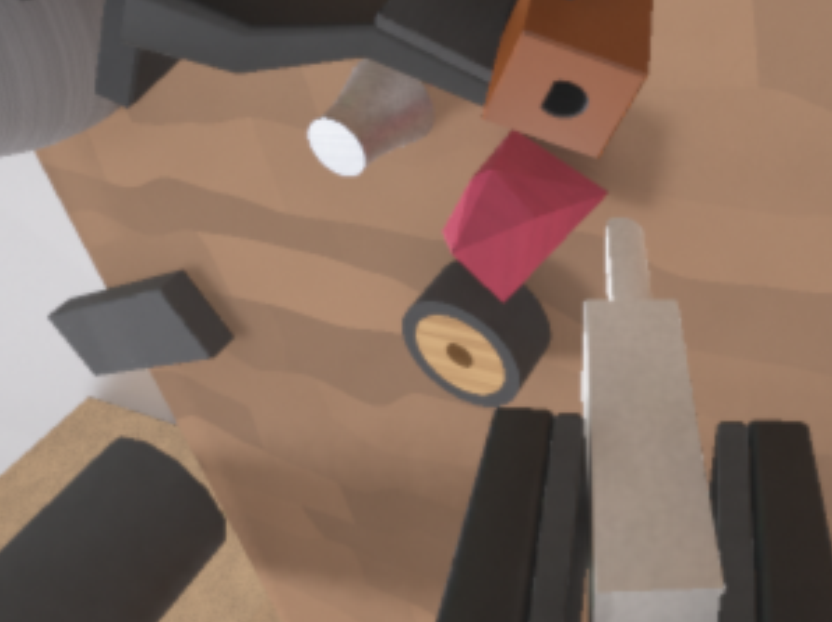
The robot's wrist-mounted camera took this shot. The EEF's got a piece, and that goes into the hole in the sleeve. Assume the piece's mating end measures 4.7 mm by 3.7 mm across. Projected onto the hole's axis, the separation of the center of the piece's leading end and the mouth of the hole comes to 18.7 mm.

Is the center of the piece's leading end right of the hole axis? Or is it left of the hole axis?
right

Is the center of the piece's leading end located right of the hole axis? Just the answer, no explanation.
yes

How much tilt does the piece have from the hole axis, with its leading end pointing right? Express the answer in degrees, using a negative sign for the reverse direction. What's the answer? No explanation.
-5

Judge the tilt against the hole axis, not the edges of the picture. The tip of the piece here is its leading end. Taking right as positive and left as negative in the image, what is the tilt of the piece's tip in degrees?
-5°

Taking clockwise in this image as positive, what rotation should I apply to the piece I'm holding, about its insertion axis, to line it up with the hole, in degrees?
+20°

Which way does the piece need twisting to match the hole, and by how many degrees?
Clockwise, 20°

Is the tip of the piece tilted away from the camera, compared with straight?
Yes

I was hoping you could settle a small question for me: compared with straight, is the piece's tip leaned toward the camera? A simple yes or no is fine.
No
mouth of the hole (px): [562, 99]
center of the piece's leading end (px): [619, 236]
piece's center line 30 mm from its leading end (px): [643, 500]
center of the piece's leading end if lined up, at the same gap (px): [541, 230]
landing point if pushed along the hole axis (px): [629, 105]
